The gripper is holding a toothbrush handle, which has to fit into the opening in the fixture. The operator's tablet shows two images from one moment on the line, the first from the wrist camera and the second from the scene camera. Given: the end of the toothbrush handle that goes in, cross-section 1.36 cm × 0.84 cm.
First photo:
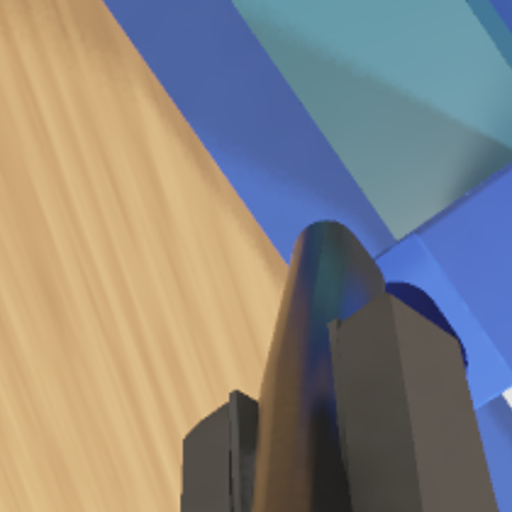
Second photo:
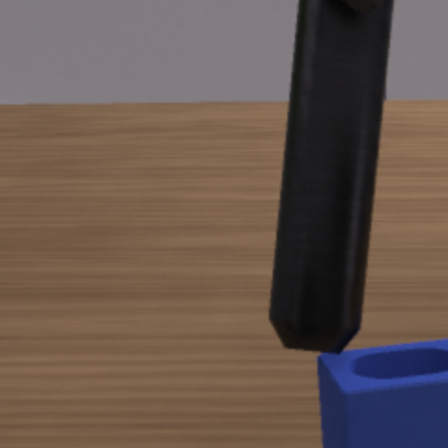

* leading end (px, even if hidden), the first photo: [340, 260]
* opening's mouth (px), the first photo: [411, 342]
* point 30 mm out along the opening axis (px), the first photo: [321, 423]
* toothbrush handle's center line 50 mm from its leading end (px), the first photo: [322, 406]
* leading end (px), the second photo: [312, 351]
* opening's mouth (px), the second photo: [405, 363]
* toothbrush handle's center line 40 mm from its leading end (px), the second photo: [339, 71]
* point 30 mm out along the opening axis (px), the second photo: [397, 160]
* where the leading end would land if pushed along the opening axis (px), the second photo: [313, 373]
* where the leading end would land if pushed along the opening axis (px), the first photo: [350, 253]

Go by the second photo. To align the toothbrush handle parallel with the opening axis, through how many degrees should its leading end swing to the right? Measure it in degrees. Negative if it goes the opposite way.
9

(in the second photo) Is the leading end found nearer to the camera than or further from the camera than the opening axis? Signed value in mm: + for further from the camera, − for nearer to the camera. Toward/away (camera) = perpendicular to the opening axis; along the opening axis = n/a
-3.0

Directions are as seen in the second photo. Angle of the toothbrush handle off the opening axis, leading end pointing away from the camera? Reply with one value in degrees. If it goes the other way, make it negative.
-19

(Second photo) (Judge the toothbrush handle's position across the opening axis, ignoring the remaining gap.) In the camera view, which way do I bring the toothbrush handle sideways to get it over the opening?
To the right

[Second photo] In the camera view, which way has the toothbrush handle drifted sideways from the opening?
To the left

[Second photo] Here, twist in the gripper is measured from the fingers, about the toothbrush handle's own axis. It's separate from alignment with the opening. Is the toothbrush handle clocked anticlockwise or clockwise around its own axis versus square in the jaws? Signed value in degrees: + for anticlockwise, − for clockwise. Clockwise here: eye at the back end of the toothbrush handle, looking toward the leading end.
-4

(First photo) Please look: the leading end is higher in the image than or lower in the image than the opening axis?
higher
